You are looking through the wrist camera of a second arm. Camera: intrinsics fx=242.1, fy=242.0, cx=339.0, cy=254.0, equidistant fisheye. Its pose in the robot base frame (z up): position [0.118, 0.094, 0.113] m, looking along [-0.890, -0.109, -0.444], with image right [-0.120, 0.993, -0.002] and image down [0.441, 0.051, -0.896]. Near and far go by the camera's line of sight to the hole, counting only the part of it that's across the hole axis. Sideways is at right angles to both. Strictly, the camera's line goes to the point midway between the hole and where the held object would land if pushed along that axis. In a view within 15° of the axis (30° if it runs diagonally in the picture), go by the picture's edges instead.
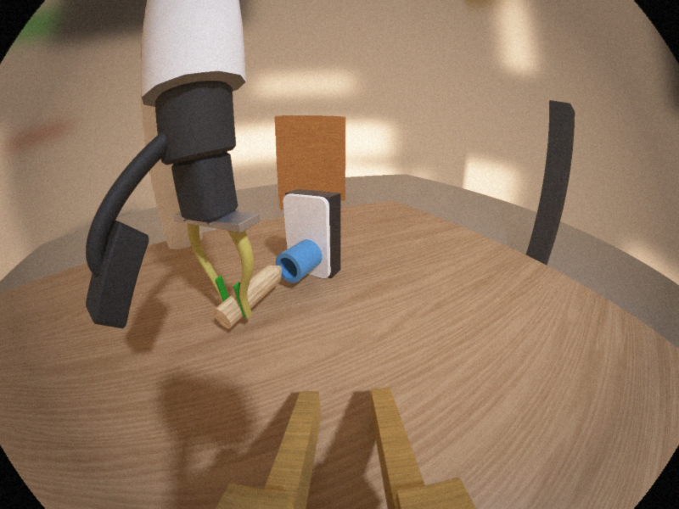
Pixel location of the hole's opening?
(287, 268)
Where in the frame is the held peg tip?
(279, 268)
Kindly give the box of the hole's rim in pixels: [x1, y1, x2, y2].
[279, 257, 297, 278]
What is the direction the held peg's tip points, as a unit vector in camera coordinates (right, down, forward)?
[0.40, -0.45, 0.80]
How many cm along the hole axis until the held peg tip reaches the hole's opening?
0.08 cm
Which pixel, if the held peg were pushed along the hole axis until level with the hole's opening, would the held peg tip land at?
(280, 267)
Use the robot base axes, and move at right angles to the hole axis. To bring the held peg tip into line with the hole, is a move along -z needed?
no
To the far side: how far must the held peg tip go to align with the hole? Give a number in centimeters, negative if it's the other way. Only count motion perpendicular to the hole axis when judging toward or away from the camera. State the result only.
-1.07
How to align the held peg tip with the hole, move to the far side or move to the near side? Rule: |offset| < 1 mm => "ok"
near side
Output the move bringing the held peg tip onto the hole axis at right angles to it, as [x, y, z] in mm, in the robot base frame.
[4.2, 10.8, 2.6]
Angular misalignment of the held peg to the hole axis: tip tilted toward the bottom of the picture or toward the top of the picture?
up
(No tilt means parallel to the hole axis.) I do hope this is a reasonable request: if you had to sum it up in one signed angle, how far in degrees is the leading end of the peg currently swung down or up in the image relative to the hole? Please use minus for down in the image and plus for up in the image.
+5°
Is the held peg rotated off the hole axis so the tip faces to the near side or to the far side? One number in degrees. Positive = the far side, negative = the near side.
2
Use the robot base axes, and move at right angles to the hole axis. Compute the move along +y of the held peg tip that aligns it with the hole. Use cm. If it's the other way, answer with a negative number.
1.08
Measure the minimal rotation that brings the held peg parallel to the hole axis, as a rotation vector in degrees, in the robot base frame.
[-1, -3, -5]
